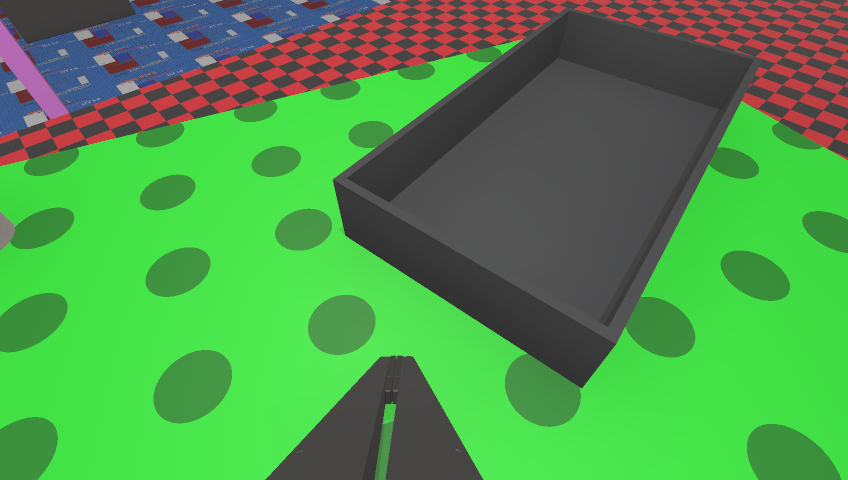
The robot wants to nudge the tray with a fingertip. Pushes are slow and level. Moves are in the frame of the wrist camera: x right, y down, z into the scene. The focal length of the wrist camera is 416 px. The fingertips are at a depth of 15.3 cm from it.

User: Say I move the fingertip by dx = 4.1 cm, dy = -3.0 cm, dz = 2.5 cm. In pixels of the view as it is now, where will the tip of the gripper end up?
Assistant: (497, 273)

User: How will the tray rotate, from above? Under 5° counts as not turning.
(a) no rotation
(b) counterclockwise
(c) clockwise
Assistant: a
